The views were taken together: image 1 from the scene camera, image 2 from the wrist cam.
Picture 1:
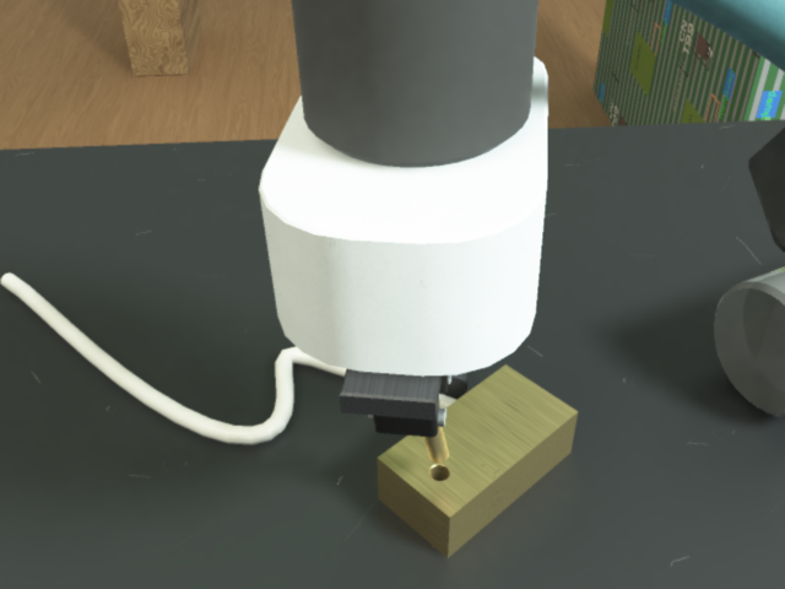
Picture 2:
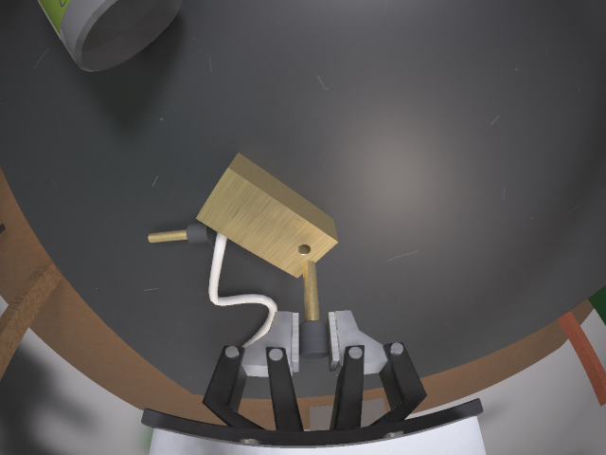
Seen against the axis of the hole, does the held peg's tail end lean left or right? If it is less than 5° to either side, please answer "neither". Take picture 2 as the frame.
neither

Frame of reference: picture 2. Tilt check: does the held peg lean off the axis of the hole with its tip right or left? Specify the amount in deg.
1° left

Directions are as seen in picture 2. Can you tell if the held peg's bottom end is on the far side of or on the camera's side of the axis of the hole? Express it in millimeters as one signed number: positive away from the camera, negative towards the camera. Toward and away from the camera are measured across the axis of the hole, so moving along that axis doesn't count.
0.2

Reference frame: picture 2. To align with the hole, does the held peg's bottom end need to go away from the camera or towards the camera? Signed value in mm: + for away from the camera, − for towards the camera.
-0.2

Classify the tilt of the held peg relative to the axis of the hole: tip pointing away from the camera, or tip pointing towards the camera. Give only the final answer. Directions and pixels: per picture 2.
towards

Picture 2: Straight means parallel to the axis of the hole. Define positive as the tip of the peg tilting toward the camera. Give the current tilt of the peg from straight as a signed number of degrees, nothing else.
12

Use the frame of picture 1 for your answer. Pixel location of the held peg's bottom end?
(439, 456)

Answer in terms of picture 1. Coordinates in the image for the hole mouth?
(439, 472)

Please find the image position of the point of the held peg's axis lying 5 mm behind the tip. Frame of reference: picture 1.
(436, 445)

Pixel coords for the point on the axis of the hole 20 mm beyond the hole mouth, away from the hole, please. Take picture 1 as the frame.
(441, 429)

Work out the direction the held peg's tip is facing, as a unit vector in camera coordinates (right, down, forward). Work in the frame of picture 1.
[0.21, 0.77, 0.61]

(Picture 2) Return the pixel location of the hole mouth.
(304, 249)

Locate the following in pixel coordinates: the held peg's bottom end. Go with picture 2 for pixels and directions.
(309, 263)

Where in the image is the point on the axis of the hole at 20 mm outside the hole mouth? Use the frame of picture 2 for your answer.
(305, 279)

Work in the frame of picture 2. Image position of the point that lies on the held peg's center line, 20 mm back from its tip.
(311, 301)

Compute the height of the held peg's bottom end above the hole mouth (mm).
9.9

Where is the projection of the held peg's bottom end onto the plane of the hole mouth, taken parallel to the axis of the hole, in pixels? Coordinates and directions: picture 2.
(308, 249)

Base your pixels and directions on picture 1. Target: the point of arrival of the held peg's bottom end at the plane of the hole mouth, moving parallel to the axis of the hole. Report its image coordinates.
(438, 477)

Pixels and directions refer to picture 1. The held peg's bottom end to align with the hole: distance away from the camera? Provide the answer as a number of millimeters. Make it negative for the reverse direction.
2.0

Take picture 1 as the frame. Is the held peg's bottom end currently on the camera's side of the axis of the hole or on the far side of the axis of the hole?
camera's side
